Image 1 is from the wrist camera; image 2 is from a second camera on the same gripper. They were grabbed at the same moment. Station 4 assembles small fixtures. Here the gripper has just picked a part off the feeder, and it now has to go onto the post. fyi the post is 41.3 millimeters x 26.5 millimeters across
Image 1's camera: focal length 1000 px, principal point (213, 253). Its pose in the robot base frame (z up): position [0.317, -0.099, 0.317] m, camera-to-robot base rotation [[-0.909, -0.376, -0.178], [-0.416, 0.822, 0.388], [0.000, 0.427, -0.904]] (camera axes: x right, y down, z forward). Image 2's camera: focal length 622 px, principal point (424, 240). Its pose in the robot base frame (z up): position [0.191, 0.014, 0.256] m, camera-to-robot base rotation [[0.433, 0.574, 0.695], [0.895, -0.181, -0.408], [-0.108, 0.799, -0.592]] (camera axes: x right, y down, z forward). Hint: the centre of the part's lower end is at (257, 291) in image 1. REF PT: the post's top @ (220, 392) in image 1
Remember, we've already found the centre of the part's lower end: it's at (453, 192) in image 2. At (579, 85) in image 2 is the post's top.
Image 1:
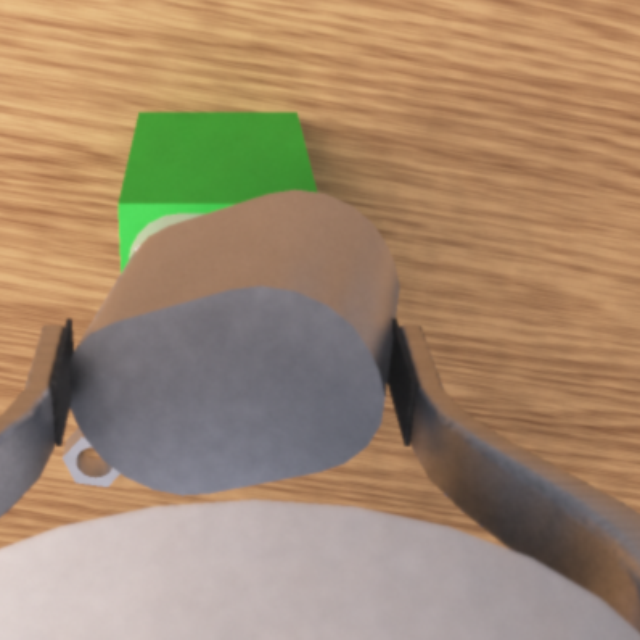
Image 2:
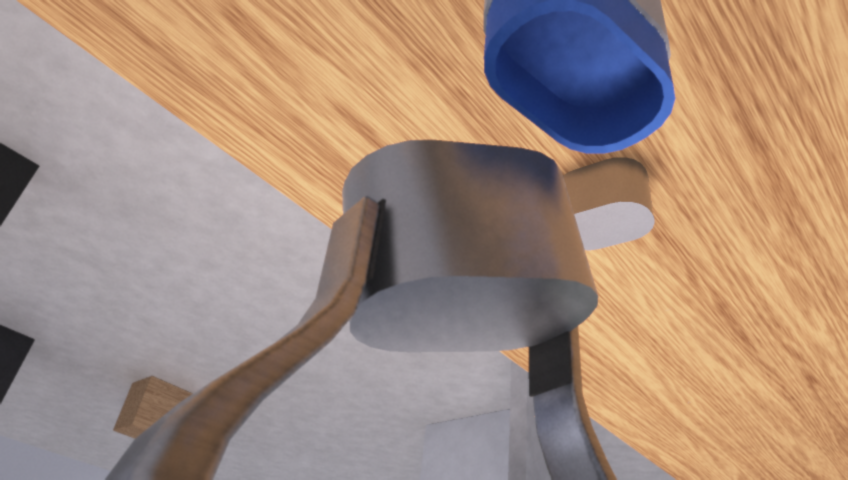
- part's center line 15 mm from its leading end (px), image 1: (239, 341)
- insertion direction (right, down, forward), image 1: [0.00, -0.43, 0.90]
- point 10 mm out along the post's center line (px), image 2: (581, 120)
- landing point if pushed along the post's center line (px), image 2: (458, 144)
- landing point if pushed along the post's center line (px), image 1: (254, 254)

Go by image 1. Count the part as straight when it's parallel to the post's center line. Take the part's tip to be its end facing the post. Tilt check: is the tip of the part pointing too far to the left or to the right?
right

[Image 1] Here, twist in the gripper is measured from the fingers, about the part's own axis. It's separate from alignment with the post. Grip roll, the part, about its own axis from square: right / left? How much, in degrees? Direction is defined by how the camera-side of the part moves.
25 degrees left

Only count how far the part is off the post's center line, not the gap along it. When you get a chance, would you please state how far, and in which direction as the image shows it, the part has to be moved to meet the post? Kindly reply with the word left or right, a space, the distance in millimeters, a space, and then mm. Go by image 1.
left 7 mm

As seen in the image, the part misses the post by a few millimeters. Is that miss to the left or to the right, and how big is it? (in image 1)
To the right, 7 mm

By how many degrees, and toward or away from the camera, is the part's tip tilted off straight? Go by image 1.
4 degrees, toward the camera.

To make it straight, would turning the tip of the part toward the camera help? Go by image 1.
No

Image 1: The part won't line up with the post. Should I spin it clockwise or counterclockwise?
Spin it 24° clockwise.

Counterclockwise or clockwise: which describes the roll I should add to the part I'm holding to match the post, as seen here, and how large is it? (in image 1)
Clockwise, 24°.

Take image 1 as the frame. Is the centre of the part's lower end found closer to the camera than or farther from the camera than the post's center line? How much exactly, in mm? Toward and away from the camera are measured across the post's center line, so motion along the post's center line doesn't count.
29 mm closer

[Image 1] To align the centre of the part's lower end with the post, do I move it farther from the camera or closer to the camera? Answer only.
farther

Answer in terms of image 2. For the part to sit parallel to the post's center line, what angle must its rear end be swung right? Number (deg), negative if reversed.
-12

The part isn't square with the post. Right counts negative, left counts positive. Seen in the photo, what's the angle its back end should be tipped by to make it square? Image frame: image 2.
12°

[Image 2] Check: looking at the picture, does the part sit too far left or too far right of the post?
Too far left

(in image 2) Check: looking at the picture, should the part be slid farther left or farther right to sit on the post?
Farther right

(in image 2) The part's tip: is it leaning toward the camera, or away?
toward

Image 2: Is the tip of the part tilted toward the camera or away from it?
toward
